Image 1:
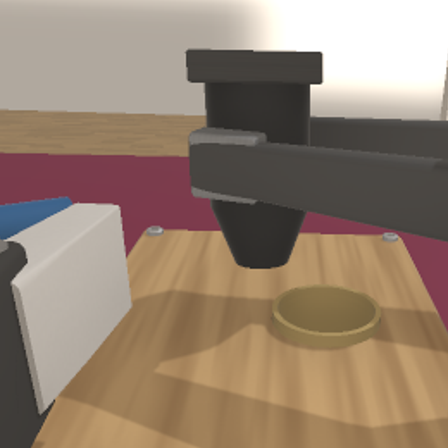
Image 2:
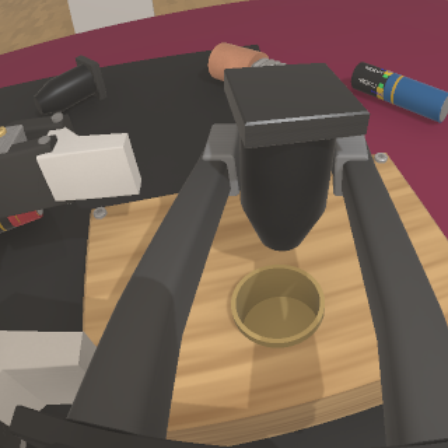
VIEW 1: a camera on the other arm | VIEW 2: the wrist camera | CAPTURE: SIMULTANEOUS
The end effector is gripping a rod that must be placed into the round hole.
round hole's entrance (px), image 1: x=326, y=308
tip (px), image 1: x=262, y=260
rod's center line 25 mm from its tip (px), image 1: x=259, y=169
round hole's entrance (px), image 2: x=277, y=301
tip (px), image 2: x=281, y=234
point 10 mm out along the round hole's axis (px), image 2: x=275, y=284
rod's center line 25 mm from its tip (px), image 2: x=285, y=175
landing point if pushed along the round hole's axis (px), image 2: x=282, y=255
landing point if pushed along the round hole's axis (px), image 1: x=261, y=296
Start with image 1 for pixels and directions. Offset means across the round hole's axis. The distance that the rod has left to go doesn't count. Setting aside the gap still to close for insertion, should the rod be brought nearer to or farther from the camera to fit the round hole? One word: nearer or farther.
nearer
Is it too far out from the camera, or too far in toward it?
Too far out from the camera, 6.1 mm.
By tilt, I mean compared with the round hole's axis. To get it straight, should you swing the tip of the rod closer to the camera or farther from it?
farther
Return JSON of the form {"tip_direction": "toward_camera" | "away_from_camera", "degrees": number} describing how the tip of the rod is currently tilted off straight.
{"tip_direction": "toward_camera", "degrees": 6}
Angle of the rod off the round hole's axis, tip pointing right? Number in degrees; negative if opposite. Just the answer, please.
+2
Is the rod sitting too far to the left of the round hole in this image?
Yes
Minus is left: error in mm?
-18.2 mm
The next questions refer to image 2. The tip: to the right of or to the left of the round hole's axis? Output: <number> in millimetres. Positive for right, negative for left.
+3.0
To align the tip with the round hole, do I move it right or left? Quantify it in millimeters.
3.0 mm left
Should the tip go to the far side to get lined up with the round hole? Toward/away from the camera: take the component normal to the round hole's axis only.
no
